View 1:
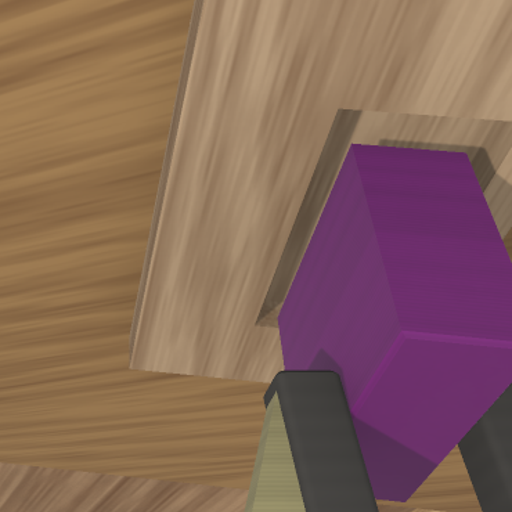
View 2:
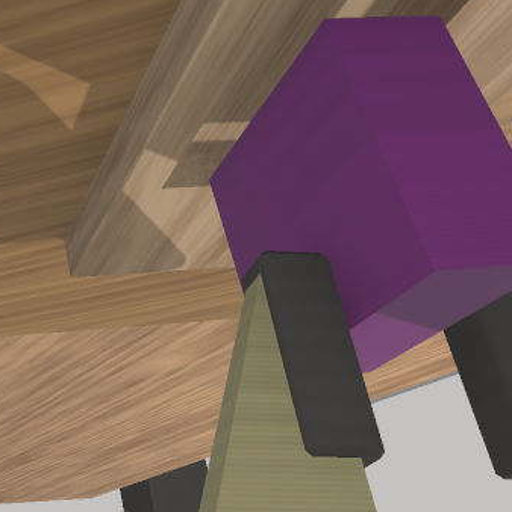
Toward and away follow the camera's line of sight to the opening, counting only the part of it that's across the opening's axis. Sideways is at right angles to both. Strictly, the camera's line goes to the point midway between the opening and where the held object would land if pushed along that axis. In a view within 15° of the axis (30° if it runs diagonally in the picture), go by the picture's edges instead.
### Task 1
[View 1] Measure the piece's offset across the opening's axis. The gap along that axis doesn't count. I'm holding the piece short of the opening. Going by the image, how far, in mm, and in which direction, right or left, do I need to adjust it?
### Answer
1.4 mm, right
